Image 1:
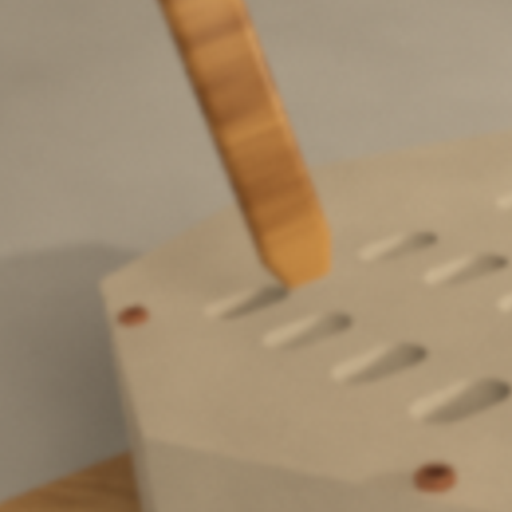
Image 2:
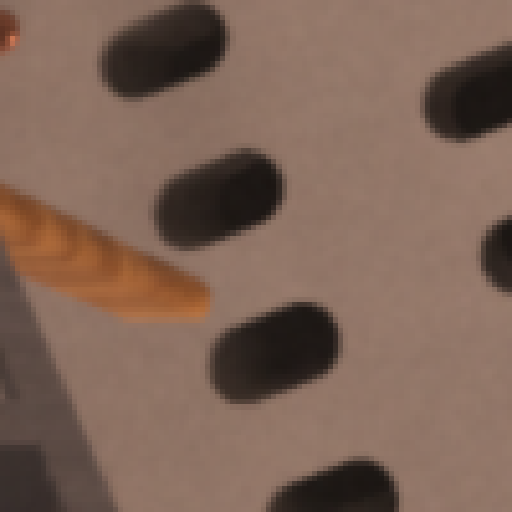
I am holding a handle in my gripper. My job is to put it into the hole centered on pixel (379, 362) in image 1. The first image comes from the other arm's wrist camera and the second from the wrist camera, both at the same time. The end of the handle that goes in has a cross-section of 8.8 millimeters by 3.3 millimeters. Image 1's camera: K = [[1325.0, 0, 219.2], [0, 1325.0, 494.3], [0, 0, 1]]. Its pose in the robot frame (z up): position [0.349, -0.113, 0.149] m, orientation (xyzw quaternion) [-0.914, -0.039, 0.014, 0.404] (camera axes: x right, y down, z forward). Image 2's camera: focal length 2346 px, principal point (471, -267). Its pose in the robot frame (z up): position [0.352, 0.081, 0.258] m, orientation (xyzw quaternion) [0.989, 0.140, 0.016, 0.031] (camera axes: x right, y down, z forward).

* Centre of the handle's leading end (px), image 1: (308, 281)
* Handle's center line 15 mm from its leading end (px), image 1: (260, 157)
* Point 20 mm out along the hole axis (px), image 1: (366, 196)
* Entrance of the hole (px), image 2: (273, 353)
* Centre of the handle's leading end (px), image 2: (180, 307)
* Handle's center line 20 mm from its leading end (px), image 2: (79, 261)
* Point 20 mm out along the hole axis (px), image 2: (234, 376)
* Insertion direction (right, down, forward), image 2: [0.07, 0.17, 0.98]
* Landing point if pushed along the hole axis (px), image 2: (202, 299)
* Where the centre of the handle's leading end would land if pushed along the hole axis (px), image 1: (316, 358)
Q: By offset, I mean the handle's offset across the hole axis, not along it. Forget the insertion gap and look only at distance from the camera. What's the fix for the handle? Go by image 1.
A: Move it toward the camera.
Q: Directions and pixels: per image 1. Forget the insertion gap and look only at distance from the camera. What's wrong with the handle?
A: Too far from the camera.
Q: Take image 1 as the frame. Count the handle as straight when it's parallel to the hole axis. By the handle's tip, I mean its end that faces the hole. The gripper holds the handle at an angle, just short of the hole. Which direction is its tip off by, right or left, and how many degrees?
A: Right, 15 degrees
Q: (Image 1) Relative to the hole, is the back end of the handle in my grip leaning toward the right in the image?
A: No
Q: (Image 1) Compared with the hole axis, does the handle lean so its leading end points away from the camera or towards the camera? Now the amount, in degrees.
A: 11° towards
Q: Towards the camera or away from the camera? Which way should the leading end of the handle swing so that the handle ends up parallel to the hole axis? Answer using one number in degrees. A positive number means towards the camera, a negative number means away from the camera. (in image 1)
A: -11
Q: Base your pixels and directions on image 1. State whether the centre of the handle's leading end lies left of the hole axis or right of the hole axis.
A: Left
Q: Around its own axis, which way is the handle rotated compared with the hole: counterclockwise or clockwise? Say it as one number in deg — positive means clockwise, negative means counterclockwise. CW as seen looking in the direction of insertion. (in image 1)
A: 22
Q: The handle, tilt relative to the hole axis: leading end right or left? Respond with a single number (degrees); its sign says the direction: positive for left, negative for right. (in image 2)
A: -12
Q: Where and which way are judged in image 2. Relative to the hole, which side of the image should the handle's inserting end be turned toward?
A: Left
